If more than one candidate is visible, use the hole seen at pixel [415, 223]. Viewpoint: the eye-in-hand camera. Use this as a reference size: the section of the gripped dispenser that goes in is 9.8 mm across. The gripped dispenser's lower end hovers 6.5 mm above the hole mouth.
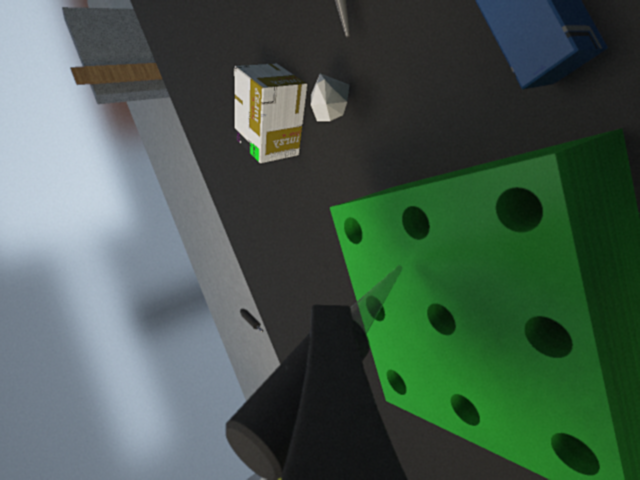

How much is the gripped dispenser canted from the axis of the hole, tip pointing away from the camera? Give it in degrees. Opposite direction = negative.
13
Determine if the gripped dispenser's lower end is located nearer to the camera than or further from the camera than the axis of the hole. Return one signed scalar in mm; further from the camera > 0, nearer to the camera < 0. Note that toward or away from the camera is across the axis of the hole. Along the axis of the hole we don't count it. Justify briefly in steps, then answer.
Tip at (400, 267), hole at (415, 223)
Gap along the axis ≈ 6.5 mm
Pushed straight in, it lands at (412, 261)
Its miss has a component of 19.6 px further from the camera
Scale that way ≈ 2.0 px/mm
Offset = 19.6 / 2.0 = 9.8 mm
Final answer: 9.8
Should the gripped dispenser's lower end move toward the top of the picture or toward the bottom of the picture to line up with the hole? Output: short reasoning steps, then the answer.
Tip at (400, 267), hole at (415, 223)
Gap along the axis ≈ 6.5 mm
Pushed straight in, it lands at (412, 261)
Its miss has a component of 33.9 px toward the bottom of the picture
Scale that way ≈ 2.82 px/mm
Offset = 33.9 / 2.82 = 12.0 mm
Final answer: up
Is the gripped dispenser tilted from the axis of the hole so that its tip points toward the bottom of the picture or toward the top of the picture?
up
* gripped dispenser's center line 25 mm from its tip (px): (367, 307)
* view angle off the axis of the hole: 44°
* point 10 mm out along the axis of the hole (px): (395, 231)
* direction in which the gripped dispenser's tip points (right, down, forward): [0.56, -0.44, 0.70]
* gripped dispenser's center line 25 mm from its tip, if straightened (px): (346, 294)
